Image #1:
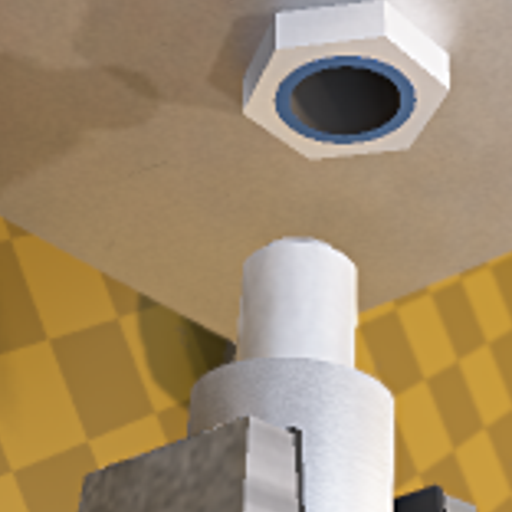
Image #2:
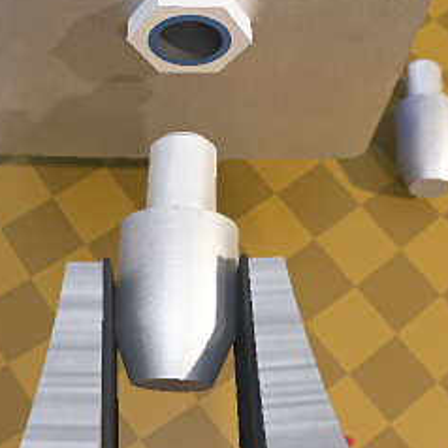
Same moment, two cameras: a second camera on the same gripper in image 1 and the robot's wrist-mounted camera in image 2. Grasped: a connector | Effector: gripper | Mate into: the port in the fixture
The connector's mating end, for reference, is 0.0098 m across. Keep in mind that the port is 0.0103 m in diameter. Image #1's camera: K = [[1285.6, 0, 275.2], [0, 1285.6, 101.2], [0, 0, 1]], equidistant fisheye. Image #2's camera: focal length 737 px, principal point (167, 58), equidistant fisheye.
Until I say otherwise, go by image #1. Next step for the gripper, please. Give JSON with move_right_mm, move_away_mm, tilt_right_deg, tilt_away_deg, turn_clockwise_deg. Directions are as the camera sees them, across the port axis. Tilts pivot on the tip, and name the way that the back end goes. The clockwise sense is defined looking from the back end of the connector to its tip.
{"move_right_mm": 4.2, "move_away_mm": -2.4, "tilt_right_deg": 2, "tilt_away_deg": 1, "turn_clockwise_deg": 0}
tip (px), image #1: (300, 258)
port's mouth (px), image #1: (345, 101)
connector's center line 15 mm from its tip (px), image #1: (291, 415)
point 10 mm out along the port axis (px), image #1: (347, 191)
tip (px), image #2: (183, 142)
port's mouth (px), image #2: (189, 41)
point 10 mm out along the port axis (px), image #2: (190, 95)
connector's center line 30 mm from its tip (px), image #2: (173, 340)
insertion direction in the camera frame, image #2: [0.01, -0.81, 0.59]
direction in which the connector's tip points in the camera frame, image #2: [0.05, -0.82, 0.57]
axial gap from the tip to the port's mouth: 15.4 mm
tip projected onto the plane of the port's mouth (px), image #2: (183, 59)
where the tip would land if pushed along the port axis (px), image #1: (300, 117)
